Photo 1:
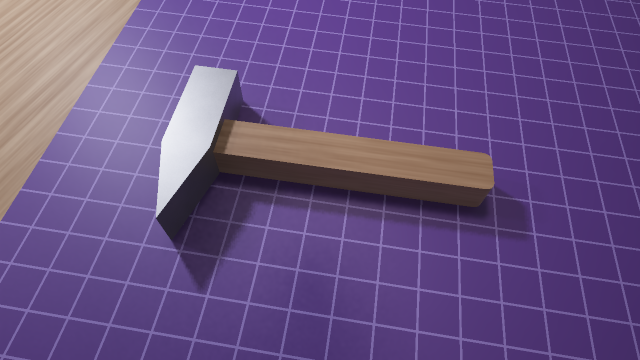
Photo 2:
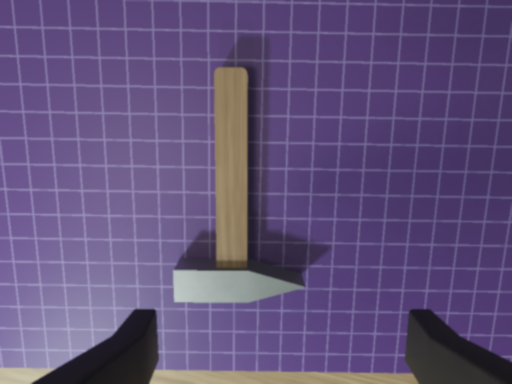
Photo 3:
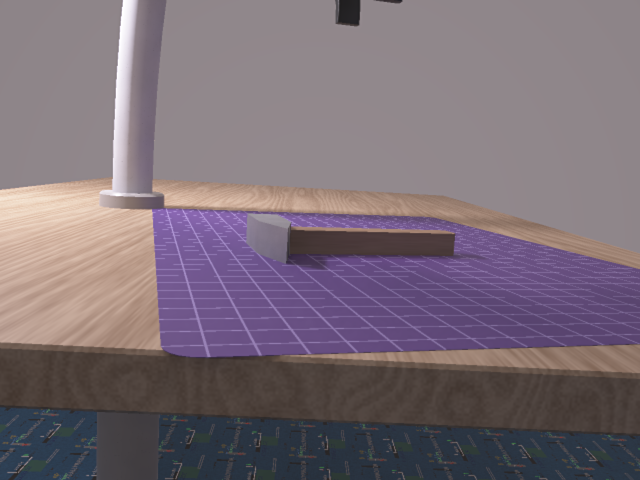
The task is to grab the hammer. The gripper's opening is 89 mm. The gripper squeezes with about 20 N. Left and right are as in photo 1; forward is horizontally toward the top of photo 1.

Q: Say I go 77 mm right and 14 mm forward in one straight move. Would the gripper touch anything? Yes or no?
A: No
